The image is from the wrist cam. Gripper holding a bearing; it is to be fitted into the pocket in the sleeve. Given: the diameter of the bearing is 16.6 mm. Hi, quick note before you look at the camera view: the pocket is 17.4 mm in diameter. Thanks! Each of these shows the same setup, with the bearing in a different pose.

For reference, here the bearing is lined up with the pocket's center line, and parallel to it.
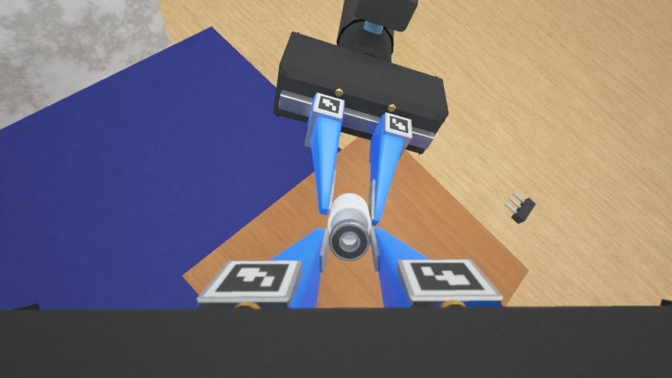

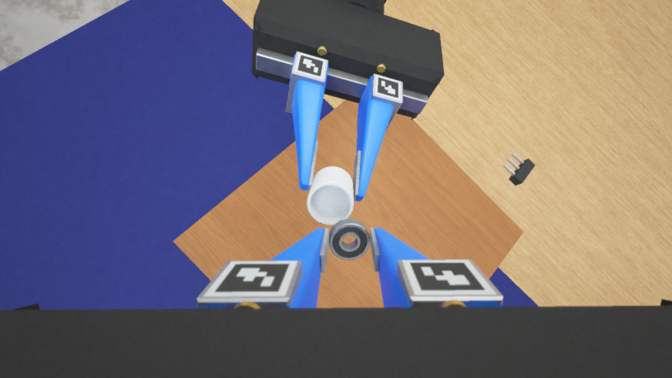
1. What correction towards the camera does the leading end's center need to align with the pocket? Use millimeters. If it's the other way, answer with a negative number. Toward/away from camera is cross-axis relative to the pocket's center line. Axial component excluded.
10.3
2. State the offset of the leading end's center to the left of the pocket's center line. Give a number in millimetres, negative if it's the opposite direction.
-8.6
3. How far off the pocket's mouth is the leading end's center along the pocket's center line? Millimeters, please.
9.0 mm

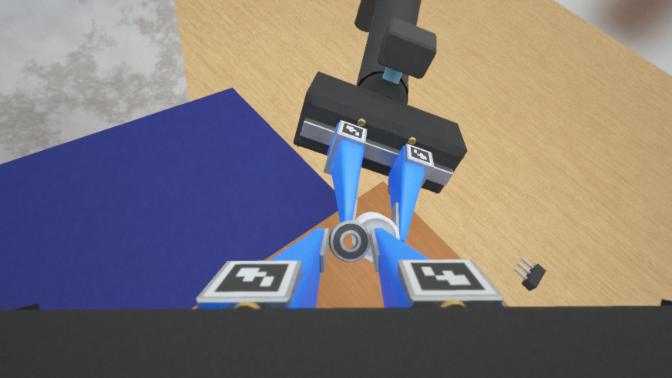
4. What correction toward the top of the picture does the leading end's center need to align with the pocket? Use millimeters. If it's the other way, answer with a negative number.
0.5
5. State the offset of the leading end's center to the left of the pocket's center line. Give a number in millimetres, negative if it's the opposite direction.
11.7
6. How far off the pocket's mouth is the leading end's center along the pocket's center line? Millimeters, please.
Hard to tell from nearly end-on: roughly 0 to 9 mm. A look from the side would help.

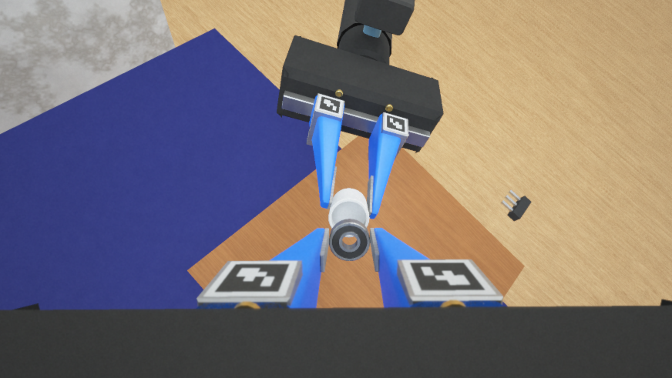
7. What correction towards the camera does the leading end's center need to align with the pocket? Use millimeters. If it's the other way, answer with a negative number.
0.2
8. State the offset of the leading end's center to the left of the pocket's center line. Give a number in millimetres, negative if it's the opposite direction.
-0.2
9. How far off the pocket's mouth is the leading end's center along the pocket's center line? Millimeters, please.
26.1 mm

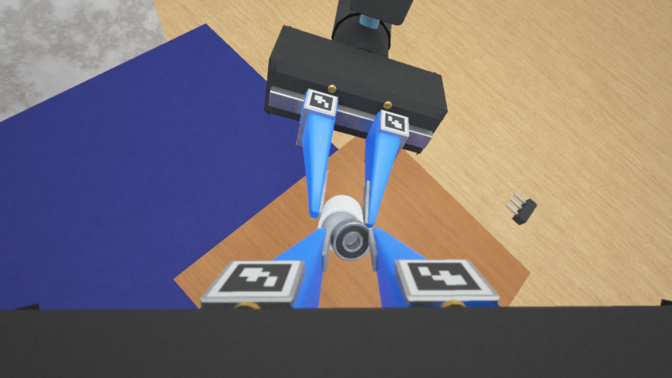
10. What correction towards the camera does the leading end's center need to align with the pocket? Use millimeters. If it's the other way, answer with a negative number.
1.2
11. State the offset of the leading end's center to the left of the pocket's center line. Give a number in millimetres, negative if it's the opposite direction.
-3.7
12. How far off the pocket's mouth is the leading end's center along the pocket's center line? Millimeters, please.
4.9 mm

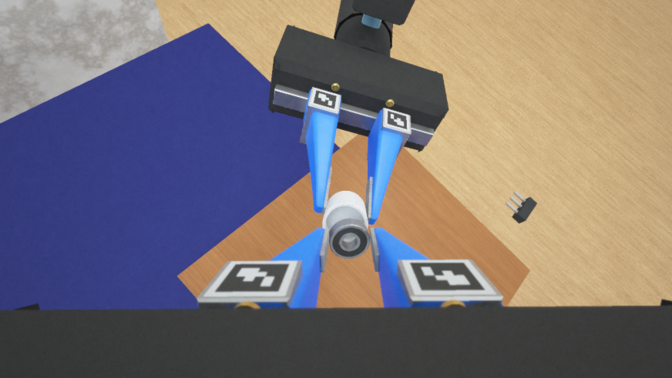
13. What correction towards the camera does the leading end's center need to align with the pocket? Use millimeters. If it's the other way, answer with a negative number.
1.8
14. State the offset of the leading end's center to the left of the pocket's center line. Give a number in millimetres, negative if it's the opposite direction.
-1.5
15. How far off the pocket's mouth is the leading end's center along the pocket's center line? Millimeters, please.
8.6 mm
